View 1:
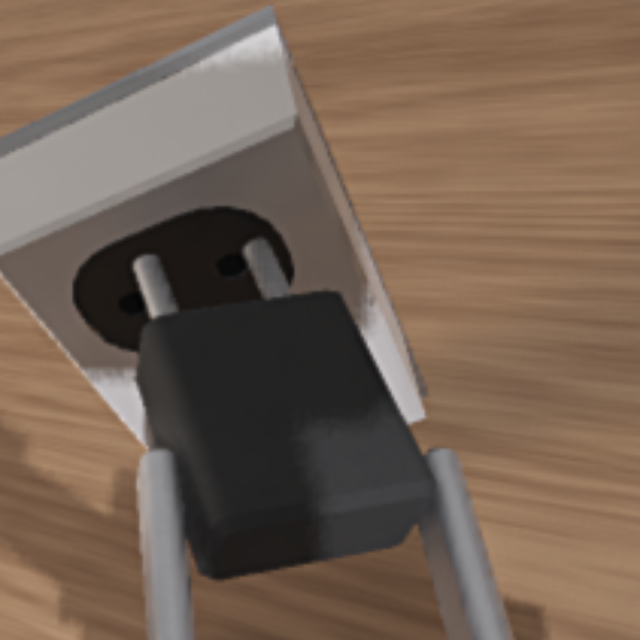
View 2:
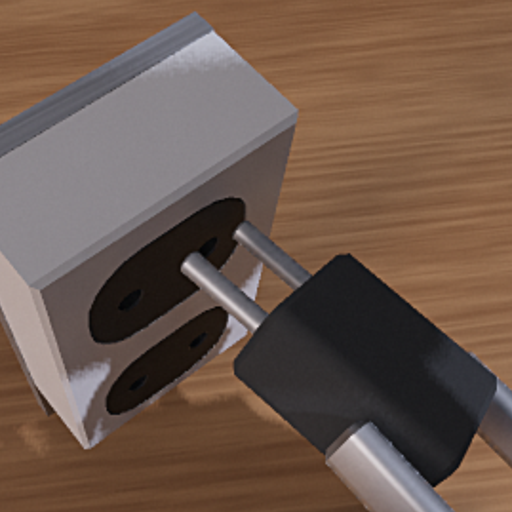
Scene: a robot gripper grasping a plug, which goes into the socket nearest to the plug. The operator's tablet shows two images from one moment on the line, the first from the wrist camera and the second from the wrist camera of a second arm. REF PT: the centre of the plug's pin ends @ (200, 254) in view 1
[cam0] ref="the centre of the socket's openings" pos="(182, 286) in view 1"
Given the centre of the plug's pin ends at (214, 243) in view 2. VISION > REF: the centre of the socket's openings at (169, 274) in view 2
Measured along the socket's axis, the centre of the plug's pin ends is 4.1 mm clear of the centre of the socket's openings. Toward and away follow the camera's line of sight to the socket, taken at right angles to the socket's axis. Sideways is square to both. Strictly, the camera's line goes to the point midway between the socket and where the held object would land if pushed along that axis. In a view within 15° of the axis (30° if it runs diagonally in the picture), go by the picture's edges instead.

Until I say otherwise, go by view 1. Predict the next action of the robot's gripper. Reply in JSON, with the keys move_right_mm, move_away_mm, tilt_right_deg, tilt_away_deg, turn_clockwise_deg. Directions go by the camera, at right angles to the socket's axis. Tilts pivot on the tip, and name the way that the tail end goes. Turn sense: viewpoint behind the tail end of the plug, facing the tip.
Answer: {"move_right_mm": -3.9, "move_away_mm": 11.0, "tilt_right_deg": -11, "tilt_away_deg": -4, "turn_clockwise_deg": -30}
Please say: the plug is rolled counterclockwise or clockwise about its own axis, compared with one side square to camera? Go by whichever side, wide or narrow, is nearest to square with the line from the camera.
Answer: clockwise
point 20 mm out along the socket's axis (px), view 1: (192, 372)
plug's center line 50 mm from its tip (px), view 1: (305, 507)
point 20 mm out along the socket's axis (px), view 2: (236, 348)
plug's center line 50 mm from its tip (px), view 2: (427, 427)
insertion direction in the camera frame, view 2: [-0.62, -0.73, 0.29]
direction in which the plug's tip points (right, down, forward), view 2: [-0.73, -0.67, 0.14]
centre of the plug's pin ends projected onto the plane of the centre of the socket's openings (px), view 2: (200, 228)
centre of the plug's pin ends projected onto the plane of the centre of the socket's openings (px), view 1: (198, 237)
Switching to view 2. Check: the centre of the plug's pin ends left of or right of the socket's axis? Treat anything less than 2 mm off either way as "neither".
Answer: right
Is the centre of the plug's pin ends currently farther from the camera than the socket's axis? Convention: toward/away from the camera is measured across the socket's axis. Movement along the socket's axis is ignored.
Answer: no
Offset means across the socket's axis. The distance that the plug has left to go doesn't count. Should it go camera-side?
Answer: No.
